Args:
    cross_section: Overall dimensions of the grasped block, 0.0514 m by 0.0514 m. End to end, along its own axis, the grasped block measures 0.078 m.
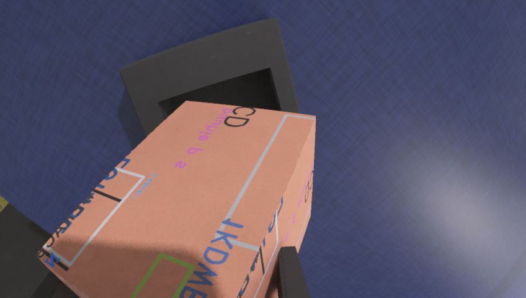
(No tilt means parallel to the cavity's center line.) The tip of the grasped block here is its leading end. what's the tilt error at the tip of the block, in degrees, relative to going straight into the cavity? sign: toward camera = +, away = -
+14°

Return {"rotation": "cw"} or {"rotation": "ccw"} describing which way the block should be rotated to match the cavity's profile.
{"rotation": "ccw"}

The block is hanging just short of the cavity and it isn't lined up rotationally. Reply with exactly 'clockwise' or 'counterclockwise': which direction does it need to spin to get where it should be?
counterclockwise

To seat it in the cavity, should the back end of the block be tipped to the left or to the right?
right

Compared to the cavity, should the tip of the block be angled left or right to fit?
Left.

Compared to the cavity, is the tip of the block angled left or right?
Right.

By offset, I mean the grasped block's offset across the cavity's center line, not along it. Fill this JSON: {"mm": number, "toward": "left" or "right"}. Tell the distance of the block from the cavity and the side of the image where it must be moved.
{"mm": 9.3, "toward": "left"}

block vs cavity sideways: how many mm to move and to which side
9.3 mm, left

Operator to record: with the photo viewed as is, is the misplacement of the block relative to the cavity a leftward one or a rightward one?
Rightward

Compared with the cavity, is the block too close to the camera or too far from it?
Too far

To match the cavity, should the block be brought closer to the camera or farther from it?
Closer

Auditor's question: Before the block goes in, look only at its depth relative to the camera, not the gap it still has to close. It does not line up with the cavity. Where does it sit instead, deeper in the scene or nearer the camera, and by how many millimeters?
Deeper in the scene, 1.8 mm
